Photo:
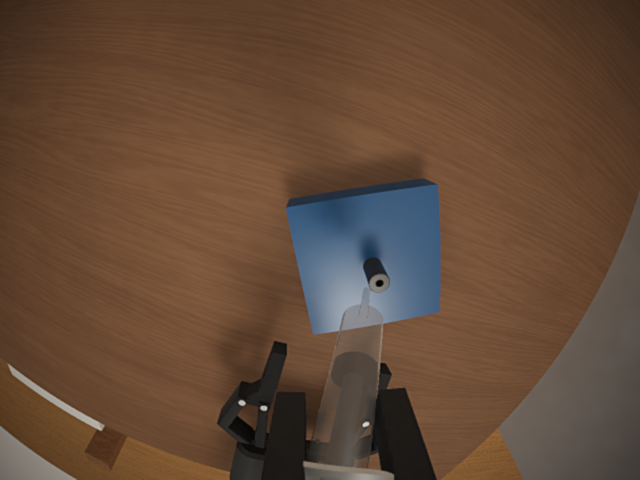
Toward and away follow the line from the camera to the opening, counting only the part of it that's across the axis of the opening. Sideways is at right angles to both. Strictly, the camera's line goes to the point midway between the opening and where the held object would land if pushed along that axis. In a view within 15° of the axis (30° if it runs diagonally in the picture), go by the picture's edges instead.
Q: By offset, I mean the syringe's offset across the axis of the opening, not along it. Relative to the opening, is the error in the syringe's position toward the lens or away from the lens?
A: Toward the lens
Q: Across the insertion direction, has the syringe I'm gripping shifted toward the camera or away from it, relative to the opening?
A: It has shifted toward the camera.
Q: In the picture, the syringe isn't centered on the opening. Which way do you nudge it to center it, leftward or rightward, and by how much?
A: Rightward, 7.1 mm
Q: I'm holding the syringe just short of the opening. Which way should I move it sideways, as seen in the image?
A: Right.
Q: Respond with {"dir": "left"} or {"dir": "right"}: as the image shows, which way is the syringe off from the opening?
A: {"dir": "left"}
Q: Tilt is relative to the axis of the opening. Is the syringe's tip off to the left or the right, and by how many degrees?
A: The right, 15°
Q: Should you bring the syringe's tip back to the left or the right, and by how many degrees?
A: The left, 15°
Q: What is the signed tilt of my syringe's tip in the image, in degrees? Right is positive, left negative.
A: 15°
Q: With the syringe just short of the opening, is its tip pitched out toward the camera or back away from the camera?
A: Out toward the camera
